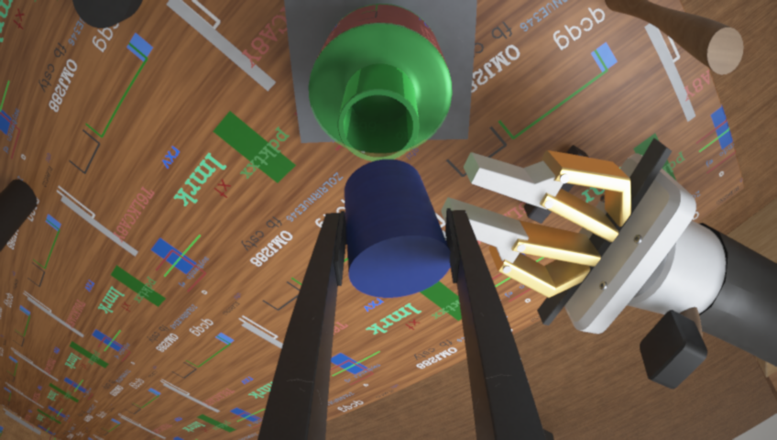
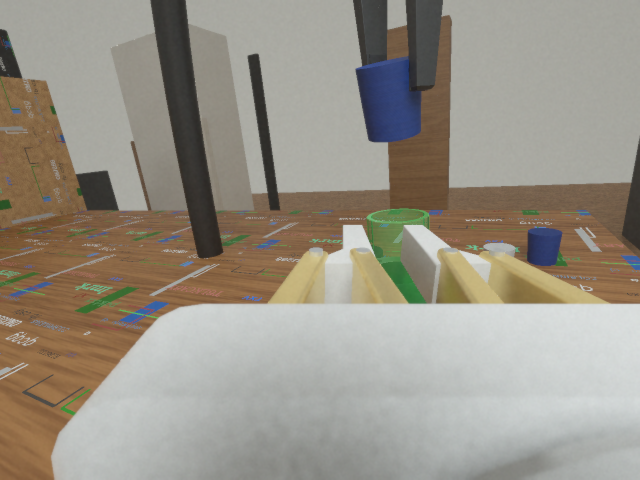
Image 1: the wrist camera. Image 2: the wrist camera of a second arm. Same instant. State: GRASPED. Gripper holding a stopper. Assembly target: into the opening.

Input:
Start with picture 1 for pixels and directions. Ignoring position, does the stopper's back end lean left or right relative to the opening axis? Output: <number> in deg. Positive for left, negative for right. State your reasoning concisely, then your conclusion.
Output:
Leading end at (383,189)
30 mm back along its center line: (398,257)
If it were straight, that would be at (382,246)
The difference has a component of 16.7 px right
At about 3.33 px/mm, that's 16.7 / 3.33 = 5.0 mm
Its back end leans asin(5.0 / 30) = 10° that way, so its leading end points left
=> -10
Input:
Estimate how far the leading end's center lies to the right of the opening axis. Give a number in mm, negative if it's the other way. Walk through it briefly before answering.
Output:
Leading end at (383,189), opening at (378,127)
Gap along the axis ≈ 44.8 mm
Pushed straight in, it lands at (384,131)
Its miss has a component of 6.1 px right
Scale that way ≈ 2.3 px/mm
Offset = 6.1 / 2.3 = 2.7 mm
=> 2.7
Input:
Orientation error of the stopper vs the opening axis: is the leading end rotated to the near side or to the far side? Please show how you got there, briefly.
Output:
Leading end at (383,189)
30 mm back along its center line: (398,257)
If it were straight, that would be at (382,246)
The difference has a component of 12.4 px to the far side
At about 2.46 px/mm, that's 12.4 / 2.46 = 5.0 mm
Its back end leans asin(5.0 / 30) = 10° that way, so its leading end points to the near side
=> near side
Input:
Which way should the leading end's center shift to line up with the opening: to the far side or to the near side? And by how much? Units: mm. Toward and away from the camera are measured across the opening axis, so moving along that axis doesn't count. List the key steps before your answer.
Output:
Picture 1: leading end at (383,189), opening at (378,127)
Picture 2: leading end at (393,134), opening at (397,215)
Let g be the gap along the axis, d the offset away from picture 1's camera, and s the offset to the right in picture 1
s ≈ 2.7 mm
In picture 1 it looks 21.5 mm out along the axis: 0.44 g + 0.9 d - 0.01 s = 21.5
In picture 2 it looks 42.9 mm out along the axis: 0.97 g - 0.12 d - 0.2 s = 42.9
Solving: g = 45.0 mm, d = 1.9 mm
=> 1.9 mm to the near side
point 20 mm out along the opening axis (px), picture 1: (377,149)
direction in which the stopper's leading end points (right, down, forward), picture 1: [-0.18, -0.74, 0.65]
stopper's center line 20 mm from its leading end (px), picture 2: (390,94)
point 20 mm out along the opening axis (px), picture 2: (396,180)
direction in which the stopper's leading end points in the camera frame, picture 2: [0.20, 0.85, 0.49]
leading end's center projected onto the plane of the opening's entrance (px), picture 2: (396,216)
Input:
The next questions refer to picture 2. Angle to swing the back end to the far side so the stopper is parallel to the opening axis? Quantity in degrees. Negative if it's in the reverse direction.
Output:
13
